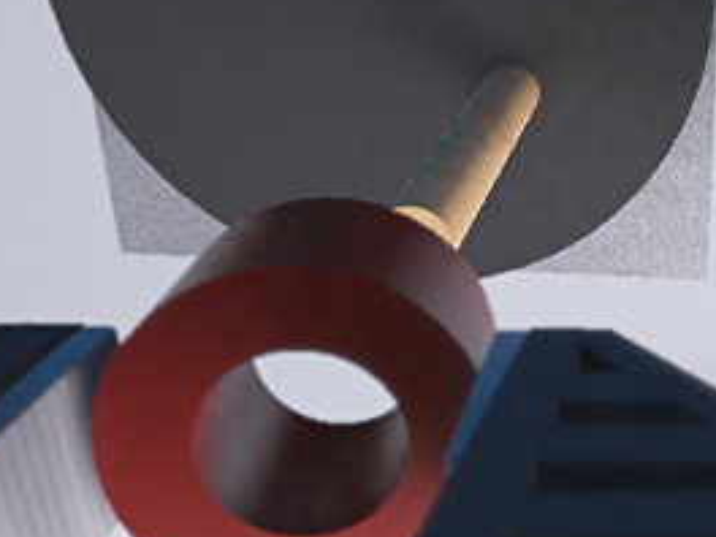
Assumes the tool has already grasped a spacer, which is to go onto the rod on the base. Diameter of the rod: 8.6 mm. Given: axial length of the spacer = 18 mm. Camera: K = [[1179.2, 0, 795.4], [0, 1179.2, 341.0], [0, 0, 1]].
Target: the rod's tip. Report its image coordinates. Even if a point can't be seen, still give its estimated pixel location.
[413, 244]

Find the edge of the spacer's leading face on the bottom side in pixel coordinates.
[363, 483]

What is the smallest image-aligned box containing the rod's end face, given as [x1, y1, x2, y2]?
[372, 206, 453, 280]

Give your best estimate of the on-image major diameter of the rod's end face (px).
83 px

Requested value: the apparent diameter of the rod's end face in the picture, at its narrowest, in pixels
71 px

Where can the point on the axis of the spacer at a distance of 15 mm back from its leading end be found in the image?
[309, 427]

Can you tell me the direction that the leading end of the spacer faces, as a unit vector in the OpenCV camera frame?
[-0.23, -0.33, 0.92]

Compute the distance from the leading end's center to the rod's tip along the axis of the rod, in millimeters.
43 mm

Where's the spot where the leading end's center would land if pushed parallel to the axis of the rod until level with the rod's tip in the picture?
[458, 166]

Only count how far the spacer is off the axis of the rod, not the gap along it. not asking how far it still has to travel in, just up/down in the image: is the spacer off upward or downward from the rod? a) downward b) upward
b

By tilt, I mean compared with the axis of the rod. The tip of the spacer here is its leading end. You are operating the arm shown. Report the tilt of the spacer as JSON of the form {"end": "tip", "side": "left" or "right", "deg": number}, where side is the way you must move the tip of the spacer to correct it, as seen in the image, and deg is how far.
{"end": "tip", "side": "right", "deg": 9.9}

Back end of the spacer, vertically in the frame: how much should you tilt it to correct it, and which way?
6.1°, down

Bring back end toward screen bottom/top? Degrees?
Toward screen bottom, 6.1°
